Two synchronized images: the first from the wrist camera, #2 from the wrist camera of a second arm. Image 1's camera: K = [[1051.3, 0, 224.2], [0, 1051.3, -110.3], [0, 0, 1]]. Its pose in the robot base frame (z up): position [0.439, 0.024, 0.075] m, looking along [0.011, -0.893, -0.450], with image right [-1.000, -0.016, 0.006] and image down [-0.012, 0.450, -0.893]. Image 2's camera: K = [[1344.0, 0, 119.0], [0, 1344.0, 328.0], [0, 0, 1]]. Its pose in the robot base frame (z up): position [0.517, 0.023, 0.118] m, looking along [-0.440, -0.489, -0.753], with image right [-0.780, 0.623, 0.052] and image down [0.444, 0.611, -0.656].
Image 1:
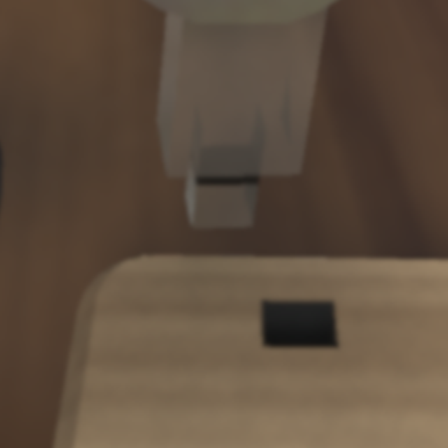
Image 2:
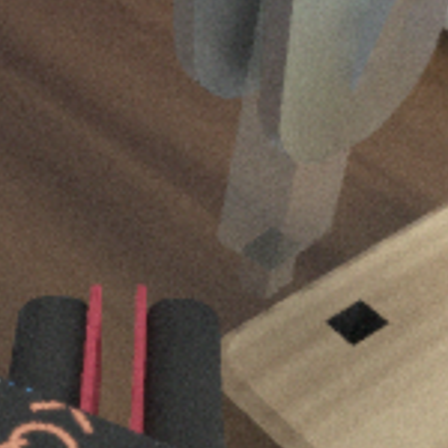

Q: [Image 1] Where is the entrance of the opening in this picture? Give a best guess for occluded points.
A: (299, 323)
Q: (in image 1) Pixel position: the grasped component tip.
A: (218, 212)
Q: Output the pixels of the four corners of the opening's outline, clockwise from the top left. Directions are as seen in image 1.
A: (261, 299), (334, 301), (339, 348), (261, 347)
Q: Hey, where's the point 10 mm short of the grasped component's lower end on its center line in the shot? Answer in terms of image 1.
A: (231, 110)
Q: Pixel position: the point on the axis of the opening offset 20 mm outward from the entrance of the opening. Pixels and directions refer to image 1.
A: (310, 109)
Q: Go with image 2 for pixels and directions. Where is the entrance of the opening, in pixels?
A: (357, 322)
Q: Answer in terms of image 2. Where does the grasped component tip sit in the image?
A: (263, 283)
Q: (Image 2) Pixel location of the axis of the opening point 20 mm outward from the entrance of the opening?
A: (395, 185)
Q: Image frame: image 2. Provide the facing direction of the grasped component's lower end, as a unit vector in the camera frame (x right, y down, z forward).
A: [-0.09, 0.73, 0.68]
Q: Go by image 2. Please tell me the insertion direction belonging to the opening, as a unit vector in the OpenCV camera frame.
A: [-0.05, 0.66, 0.75]
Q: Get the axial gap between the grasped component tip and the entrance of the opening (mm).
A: 2.6
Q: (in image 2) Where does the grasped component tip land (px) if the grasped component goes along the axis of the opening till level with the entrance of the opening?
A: (260, 299)
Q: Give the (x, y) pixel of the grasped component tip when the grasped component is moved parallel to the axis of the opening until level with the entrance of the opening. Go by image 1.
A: (218, 236)
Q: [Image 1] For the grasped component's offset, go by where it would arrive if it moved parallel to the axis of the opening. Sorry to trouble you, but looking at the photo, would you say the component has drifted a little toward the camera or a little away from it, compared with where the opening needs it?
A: away
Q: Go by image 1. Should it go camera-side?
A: Yes.
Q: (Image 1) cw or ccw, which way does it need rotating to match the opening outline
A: cw
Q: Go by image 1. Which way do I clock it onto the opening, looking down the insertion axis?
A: Clockwise
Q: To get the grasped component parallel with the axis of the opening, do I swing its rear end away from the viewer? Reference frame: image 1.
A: No
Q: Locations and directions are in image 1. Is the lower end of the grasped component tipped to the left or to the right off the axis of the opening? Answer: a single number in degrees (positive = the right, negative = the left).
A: -5
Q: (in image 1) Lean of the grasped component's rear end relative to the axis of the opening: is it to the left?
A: No
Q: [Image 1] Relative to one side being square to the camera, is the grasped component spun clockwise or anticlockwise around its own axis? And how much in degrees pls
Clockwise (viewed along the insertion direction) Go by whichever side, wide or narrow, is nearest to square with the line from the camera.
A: 14° anticlockwise
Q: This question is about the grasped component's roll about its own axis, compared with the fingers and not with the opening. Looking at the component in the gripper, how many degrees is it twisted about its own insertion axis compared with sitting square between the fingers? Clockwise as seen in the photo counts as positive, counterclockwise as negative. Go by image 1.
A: -10°
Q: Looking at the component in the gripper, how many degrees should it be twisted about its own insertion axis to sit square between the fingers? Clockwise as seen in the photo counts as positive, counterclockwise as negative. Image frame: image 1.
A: 10°
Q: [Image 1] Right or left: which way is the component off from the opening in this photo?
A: It's off to the left.
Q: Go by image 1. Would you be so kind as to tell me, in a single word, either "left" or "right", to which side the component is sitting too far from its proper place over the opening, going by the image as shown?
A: left
